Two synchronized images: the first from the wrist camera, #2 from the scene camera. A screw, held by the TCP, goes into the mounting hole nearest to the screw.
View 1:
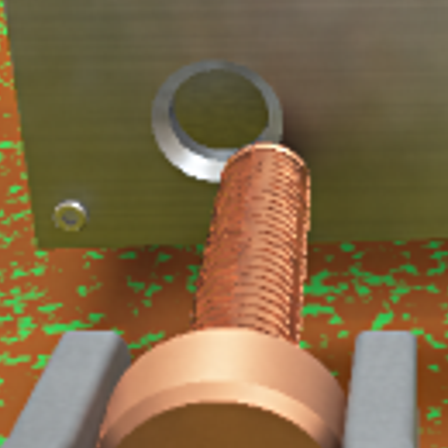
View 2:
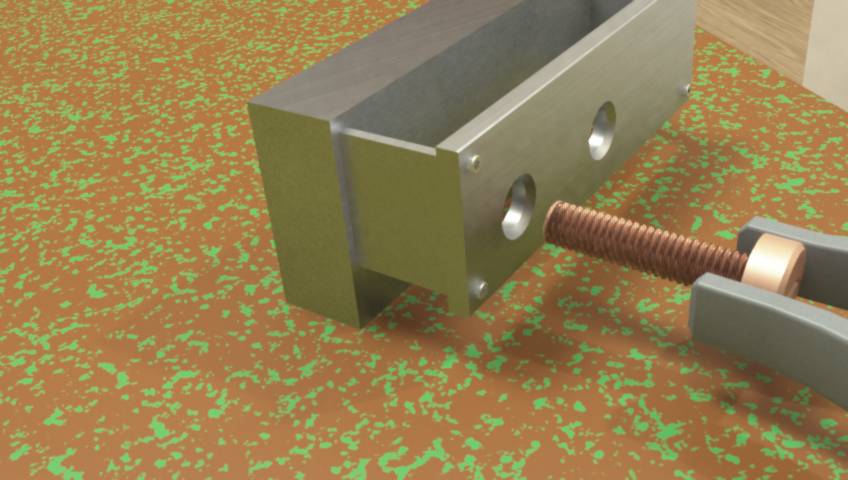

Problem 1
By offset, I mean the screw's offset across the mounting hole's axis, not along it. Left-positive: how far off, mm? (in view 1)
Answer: -8.0 mm

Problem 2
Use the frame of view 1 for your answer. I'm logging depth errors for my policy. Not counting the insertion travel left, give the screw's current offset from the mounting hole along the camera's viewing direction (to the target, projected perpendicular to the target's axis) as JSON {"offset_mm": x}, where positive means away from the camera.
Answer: {"offset_mm": 4.2}

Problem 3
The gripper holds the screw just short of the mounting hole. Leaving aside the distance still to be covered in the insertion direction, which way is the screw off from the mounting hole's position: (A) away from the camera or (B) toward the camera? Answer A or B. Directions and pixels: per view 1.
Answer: A

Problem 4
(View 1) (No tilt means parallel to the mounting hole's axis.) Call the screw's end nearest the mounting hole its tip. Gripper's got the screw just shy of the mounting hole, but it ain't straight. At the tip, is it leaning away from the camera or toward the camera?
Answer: Toward

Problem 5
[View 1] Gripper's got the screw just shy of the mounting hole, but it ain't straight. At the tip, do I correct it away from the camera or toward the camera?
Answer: Away
